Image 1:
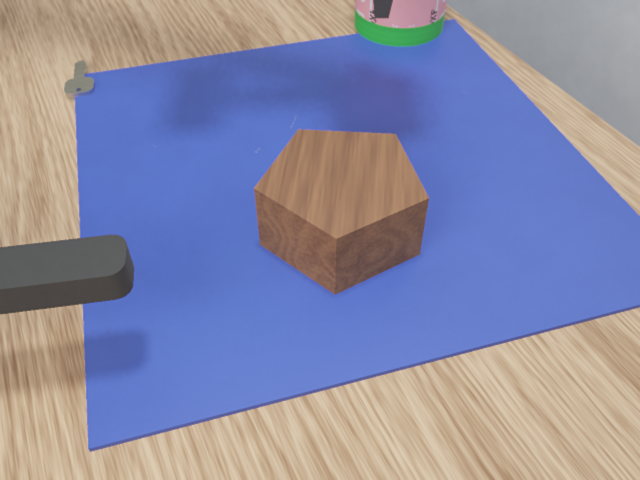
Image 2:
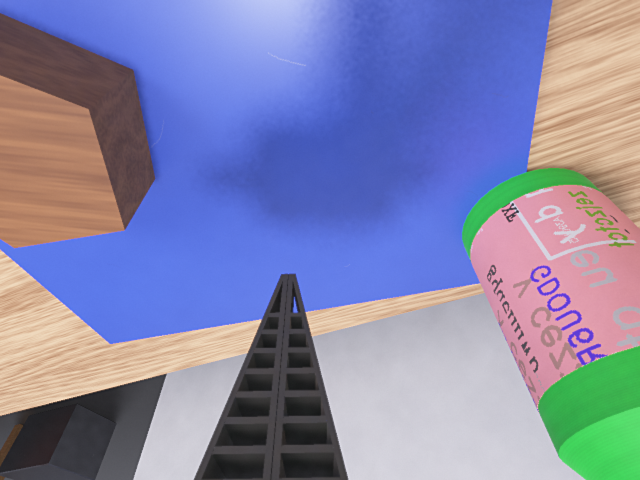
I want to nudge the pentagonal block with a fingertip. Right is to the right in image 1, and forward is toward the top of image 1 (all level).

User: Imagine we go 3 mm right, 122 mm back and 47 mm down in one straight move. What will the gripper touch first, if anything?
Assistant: The pentagonal block
